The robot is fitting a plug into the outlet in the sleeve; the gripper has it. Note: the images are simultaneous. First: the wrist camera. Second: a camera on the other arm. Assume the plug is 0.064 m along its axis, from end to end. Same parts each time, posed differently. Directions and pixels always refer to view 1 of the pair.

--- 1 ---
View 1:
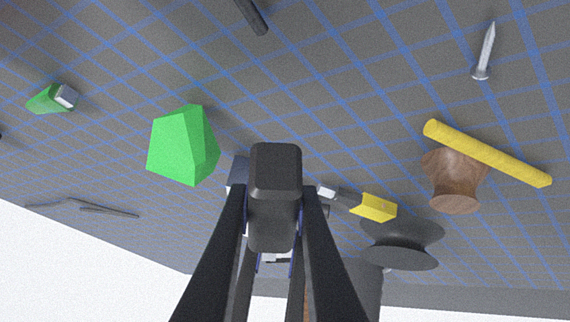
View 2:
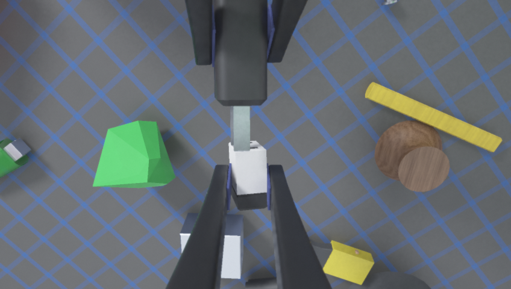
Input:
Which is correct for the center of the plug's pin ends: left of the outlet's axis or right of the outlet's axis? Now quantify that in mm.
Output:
4 mm left
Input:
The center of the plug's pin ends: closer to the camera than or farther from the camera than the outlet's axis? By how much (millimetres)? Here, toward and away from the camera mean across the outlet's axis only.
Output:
15 mm closer
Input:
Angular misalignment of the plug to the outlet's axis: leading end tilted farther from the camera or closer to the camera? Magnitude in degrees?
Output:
1° closer
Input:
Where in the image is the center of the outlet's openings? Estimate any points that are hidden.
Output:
[278, 221]
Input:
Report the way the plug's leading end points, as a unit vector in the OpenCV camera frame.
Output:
[-0.05, 0.60, 0.80]
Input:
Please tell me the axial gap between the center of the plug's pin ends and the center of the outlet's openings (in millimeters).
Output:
2

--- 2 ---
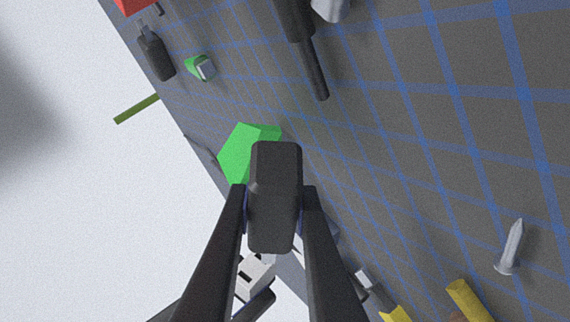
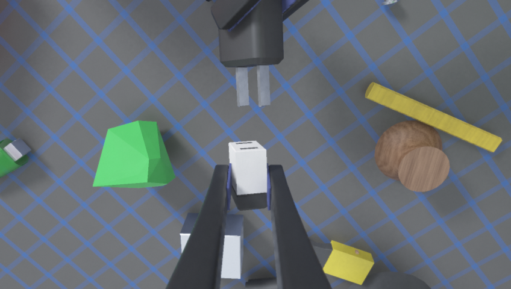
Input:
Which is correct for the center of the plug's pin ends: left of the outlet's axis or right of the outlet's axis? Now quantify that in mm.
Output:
7 mm right
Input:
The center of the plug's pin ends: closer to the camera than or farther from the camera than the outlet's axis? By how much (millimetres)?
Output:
1 mm farther
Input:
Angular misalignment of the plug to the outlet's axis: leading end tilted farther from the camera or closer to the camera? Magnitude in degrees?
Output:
2° closer
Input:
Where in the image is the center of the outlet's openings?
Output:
[253, 267]
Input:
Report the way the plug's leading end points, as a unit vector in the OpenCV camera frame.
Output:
[-0.06, 0.63, 0.77]
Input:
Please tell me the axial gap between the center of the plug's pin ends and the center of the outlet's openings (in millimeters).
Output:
17

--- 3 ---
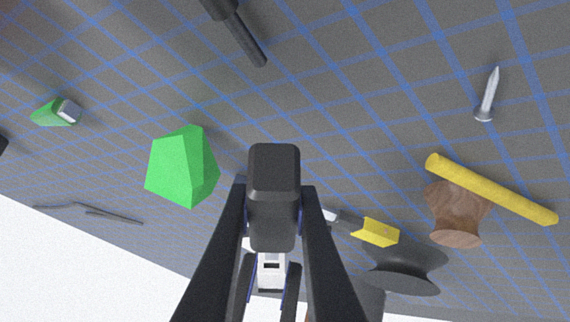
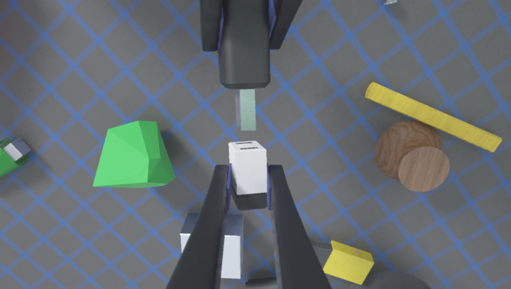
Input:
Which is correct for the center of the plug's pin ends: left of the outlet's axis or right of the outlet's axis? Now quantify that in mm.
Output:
0 mm
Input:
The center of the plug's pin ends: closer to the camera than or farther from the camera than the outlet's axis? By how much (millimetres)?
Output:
0 mm
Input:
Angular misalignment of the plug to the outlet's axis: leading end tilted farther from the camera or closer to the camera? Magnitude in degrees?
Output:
0°
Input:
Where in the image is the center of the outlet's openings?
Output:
[271, 253]
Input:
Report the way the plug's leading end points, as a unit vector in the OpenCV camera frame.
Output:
[-0.02, 0.59, 0.81]
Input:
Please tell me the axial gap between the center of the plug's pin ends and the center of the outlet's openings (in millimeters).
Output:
7

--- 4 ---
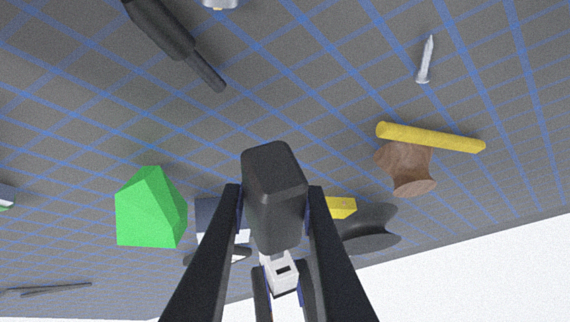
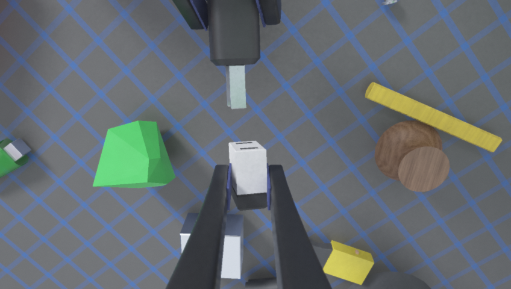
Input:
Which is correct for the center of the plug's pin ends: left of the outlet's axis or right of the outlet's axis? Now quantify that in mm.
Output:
3 mm left
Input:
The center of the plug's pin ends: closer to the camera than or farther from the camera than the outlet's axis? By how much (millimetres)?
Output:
1 mm closer
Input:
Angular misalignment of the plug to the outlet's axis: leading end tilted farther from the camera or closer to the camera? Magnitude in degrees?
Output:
0°
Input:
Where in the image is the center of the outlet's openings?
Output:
[278, 259]
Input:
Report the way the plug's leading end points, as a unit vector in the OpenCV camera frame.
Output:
[-0.02, 0.59, 0.81]
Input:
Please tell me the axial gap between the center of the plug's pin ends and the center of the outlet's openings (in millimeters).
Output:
17

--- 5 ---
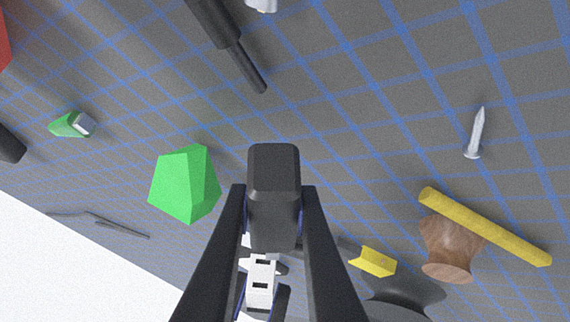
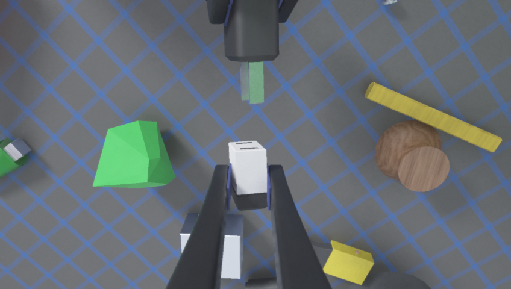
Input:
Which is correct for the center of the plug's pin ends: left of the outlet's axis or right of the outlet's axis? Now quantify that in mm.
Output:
5 mm right
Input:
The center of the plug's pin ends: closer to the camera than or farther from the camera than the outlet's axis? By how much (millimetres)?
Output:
5 mm farther
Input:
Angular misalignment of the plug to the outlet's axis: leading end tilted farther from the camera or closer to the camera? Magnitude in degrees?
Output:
3° farther
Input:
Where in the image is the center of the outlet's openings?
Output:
[261, 273]
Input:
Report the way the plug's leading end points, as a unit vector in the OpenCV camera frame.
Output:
[-0.02, 0.59, 0.81]
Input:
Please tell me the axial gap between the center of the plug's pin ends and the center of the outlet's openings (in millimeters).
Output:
19

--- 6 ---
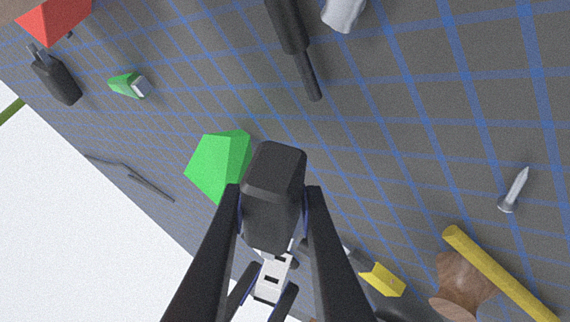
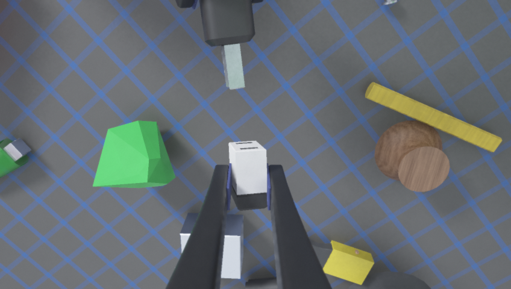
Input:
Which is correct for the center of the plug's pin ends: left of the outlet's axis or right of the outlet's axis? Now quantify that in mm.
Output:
4 mm left
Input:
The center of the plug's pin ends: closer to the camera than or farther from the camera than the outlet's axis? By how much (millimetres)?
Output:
1 mm closer
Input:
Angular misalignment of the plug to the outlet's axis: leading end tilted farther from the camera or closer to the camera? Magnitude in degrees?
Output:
1° farther
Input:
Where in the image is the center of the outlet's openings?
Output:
[275, 268]
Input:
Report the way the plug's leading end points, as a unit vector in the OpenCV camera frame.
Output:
[-0.02, 0.59, 0.81]
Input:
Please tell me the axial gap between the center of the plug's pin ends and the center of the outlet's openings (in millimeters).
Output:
26
